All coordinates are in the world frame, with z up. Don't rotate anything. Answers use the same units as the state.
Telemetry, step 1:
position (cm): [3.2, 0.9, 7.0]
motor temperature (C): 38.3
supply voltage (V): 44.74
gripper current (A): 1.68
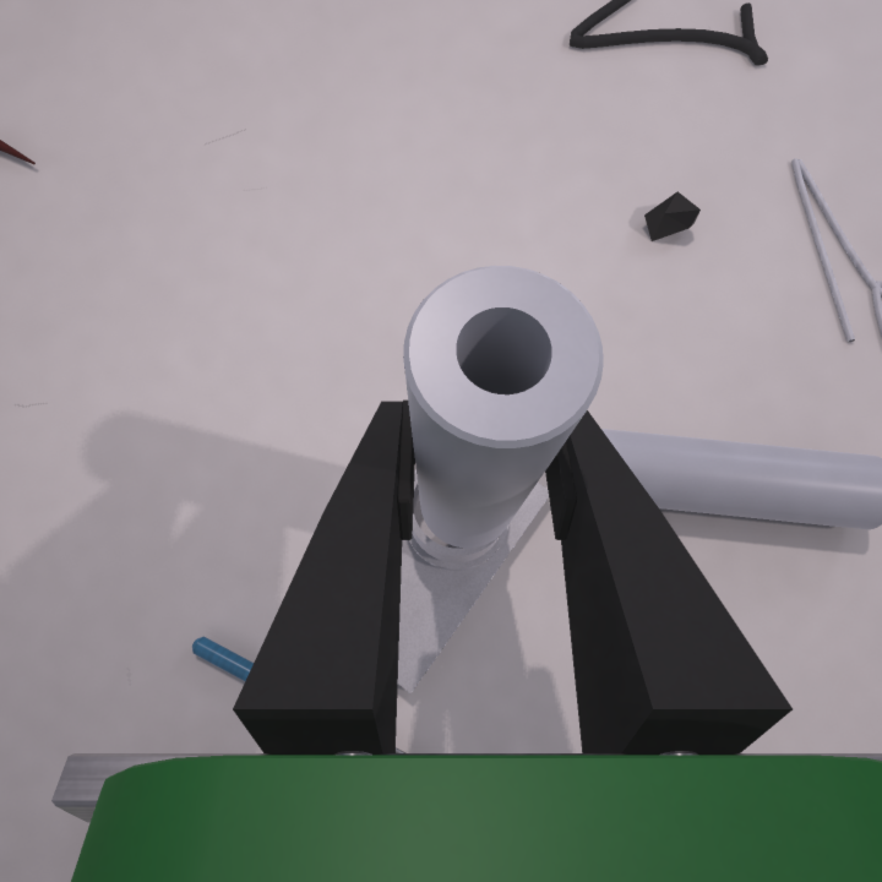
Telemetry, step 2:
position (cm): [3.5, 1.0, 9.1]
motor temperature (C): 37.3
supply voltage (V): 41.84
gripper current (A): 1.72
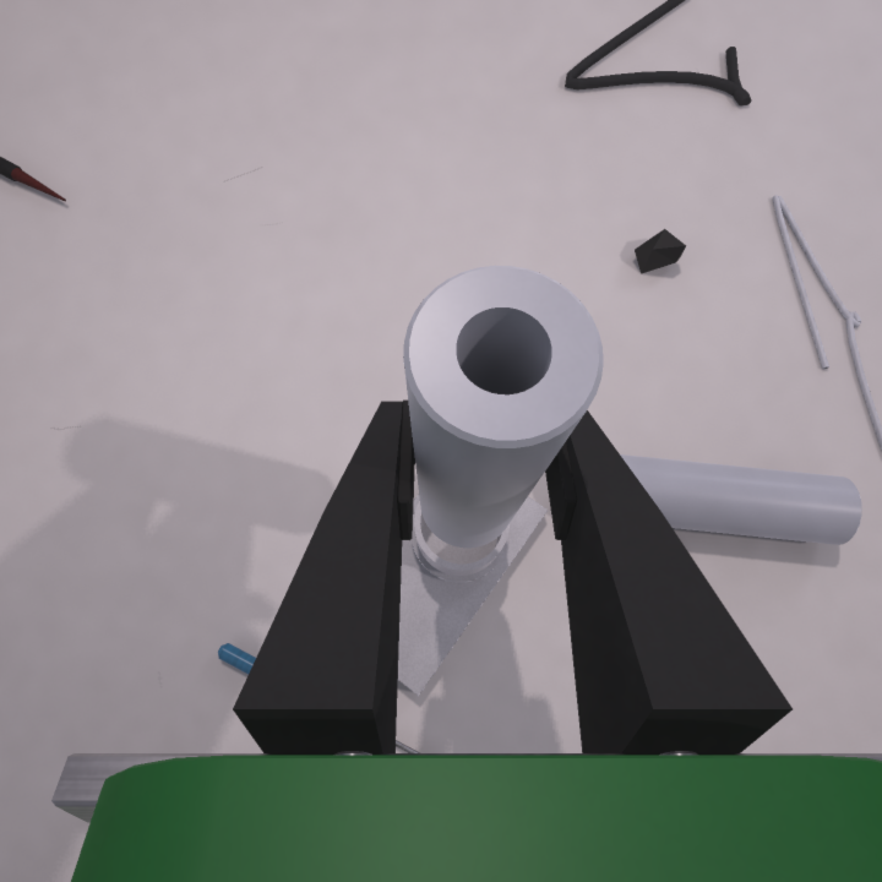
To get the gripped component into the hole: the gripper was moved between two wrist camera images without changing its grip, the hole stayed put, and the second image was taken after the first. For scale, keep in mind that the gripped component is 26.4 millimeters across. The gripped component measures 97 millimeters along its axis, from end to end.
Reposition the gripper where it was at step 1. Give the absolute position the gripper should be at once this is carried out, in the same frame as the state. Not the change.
[3.2, 0.9, 7.0]

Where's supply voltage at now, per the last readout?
41.84 V

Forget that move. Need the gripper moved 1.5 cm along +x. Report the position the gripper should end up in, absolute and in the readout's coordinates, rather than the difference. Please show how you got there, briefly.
Now at [3.5, 1.0, 9.1]
Move by [1.5, 0.0, 0.0]
x: 3.5 + 1.5 = 5.0
y: 1.0 + 0.0 = 1.0
z: 9.1 + 0.0 = 9.1
So: [5.0, 1.0, 9.1]
